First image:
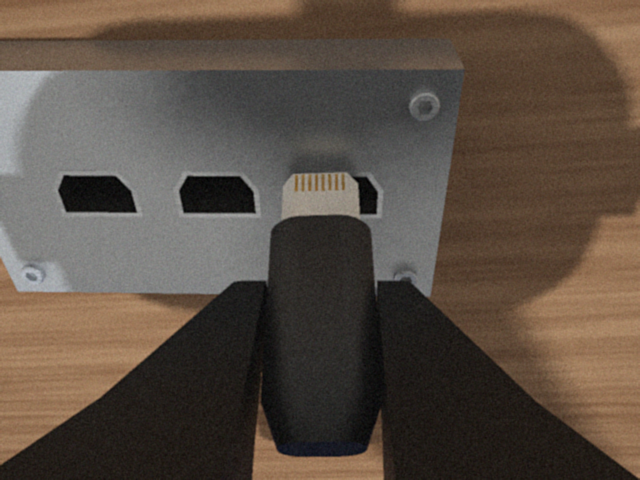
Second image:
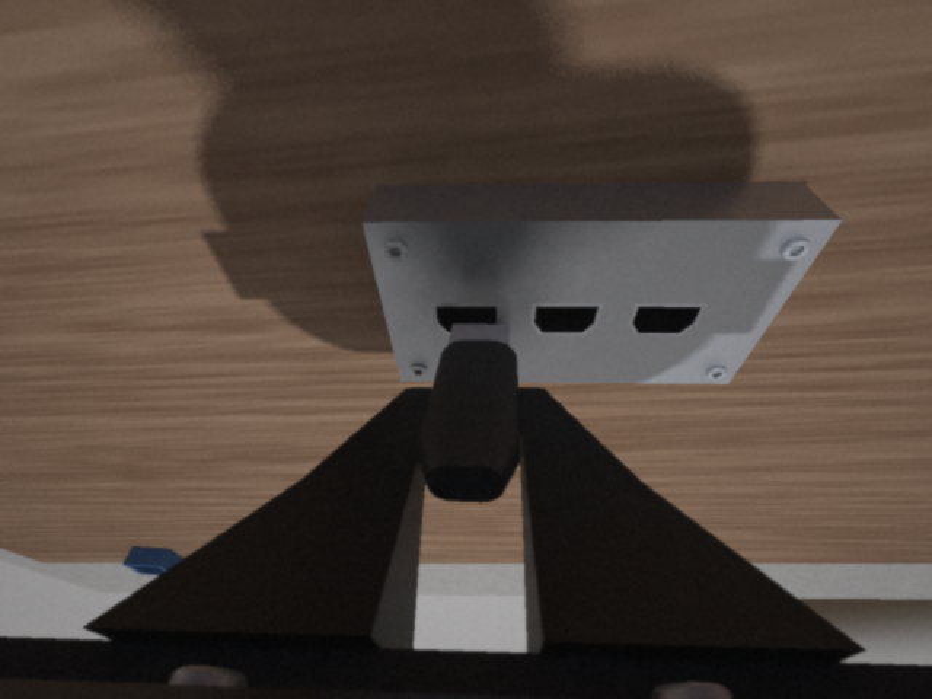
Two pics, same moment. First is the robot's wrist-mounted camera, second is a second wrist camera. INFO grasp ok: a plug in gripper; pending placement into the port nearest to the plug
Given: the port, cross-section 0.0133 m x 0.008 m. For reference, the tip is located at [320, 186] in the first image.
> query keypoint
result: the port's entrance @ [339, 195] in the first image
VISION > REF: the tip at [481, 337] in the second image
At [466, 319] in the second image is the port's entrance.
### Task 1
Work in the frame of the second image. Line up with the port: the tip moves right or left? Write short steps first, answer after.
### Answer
Tip at [481, 337], port at [466, 319]
Gap along the axis ≈ 2.4 mm
Pushed straight in, it lands at [481, 330]
Its miss has a component of 15.0 px right
Scale that way ≈ 4.38 px/mm
Offset = 15.0 / 4.38 = 3.4 mm
Final answer: left
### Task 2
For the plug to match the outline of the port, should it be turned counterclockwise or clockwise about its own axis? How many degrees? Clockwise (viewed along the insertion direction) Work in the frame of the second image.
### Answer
clockwise, 1°
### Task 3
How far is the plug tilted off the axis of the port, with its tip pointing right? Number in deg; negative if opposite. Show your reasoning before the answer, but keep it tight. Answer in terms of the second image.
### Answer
Tip at [481, 337]
30 mm back along its center line: [471, 425]
If it were straight, that would be at [478, 457]
The difference has a component of 8.3 px left
At about 5.78 px/mm, that's 8.3 / 5.78 = 1.4 mm
Its back end leans asin(1.4 / 30) = 3° that way, so its tip points right
Final answer: +3
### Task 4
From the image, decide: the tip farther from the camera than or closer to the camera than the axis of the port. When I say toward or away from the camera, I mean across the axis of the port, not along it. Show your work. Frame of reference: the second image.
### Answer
The second image: tip at [481, 337], port at [466, 319]
The first image: tip at [320, 186], port at [339, 195]
Let g be the gap along the axis, d the offset away from the second image's camera, and s the offset to the right in the second image
s ≈ 3.4 mm
In the second image it looks 3.9 mm out along the axis: 0.69 g + 0.73 d - 0.02 s = 3.9
In the first image it looks -1.5 mm out along the axis: 0.55 g - 0.83 d - 0.04 s = -1.5
Solving: g = 2.4 mm, d = 3.2 mm
Final answer: farther
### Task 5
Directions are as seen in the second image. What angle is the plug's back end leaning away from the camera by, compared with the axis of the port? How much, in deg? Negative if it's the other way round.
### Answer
-17
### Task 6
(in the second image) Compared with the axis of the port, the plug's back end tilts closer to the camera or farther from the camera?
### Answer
closer
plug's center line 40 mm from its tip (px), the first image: [321, 427]
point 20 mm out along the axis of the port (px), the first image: [338, 271]
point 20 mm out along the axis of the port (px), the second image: [462, 390]
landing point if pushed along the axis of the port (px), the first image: [321, 179]
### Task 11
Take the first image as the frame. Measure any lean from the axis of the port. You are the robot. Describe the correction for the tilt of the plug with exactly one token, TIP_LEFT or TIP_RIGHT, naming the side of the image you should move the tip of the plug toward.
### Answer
TIP_RIGHT
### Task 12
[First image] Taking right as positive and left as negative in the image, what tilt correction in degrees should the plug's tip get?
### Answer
3°
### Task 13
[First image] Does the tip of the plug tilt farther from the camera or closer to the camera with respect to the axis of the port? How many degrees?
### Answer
closer, 17°
